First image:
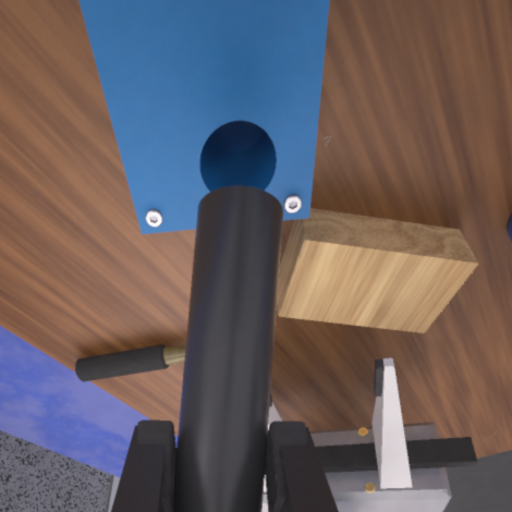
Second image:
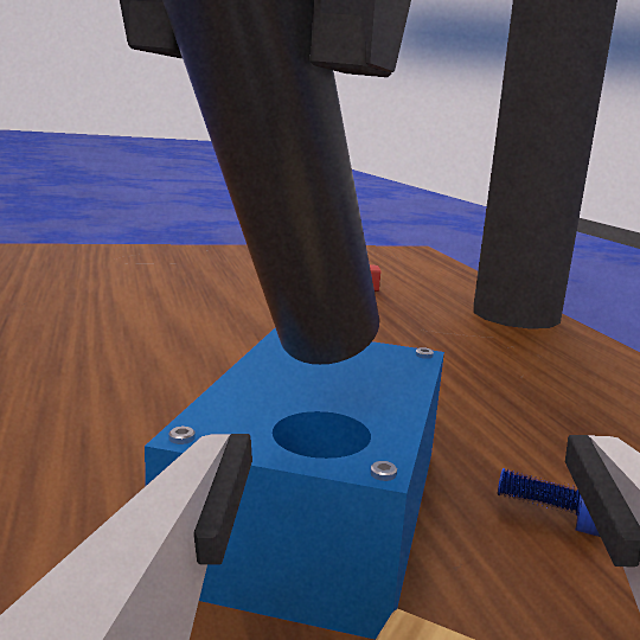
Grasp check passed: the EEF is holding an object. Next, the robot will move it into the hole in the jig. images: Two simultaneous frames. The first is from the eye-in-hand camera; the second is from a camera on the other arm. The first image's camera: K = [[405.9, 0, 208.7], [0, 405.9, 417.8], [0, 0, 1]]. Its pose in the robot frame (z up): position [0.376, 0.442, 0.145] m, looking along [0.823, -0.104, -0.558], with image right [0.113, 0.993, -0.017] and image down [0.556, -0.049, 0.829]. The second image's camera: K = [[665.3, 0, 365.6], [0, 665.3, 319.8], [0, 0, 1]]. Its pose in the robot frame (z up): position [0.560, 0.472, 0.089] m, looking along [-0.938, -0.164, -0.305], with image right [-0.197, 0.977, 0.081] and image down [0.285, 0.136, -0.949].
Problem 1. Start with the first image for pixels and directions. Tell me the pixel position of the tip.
(240, 213)
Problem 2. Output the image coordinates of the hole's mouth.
(237, 165)
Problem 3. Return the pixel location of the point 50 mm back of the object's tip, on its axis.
(224, 412)
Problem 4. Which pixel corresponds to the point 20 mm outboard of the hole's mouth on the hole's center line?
(239, 202)
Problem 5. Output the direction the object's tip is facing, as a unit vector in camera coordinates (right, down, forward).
[0.08, -0.99, 0.07]
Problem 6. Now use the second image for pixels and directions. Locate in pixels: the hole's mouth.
(321, 433)
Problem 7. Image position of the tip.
(329, 326)
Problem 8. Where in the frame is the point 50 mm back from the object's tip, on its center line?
(270, 103)
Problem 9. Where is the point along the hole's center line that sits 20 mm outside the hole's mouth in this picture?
(327, 348)
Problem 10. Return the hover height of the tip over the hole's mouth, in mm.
25.0 mm
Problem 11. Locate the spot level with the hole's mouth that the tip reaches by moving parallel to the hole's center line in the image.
(321, 433)
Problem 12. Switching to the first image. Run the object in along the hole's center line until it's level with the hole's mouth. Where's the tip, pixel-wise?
(237, 165)
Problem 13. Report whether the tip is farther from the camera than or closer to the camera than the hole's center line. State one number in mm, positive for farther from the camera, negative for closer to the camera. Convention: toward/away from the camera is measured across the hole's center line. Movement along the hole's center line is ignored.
0.0
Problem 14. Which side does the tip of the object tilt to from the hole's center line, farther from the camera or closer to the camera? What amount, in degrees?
closer, 29.1°
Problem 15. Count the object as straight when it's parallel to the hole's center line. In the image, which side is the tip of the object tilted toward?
Right
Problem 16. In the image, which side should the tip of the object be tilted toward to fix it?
Left
